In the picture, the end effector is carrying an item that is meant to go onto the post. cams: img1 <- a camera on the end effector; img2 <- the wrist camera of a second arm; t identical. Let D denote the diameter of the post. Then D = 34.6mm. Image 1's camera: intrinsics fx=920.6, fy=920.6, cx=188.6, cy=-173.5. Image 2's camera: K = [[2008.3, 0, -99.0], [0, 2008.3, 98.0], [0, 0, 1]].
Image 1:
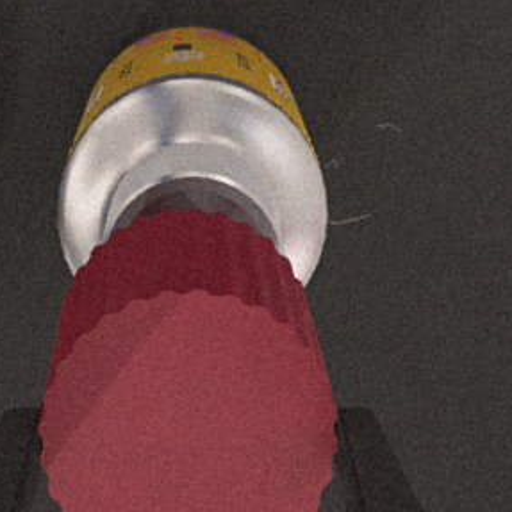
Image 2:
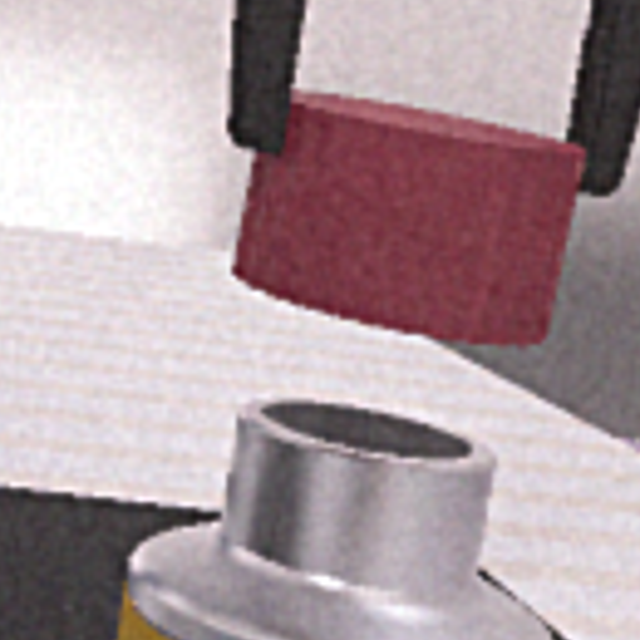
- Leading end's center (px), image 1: [185, 331]
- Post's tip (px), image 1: [192, 266]
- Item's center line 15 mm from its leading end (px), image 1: [187, 389]
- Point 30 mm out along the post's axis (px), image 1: [193, 360]
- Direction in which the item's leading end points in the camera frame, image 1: [-0.02, -0.04, 1.00]
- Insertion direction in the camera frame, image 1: [0.00, 0.00, 1.00]
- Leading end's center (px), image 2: [386, 302]
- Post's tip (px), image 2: [366, 429]
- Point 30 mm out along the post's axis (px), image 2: [402, 211]
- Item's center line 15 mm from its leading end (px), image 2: [408, 193]
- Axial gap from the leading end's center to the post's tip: 18 mm
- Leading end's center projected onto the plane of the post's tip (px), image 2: [364, 433]
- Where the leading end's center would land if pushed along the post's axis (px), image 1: [186, 278]
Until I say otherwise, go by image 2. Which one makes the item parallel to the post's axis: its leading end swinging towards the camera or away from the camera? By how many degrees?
1° towards
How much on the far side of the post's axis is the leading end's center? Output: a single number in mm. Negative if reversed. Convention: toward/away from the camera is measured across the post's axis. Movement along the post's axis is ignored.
-3
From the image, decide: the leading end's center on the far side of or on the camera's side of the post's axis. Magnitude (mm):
3 mm to the camera's side
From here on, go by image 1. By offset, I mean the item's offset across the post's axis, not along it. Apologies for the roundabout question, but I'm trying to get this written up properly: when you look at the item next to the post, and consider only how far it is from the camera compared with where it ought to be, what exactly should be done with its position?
Move it closer to the camera
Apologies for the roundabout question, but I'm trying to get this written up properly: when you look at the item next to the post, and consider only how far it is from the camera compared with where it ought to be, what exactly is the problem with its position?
It's too far from the camera
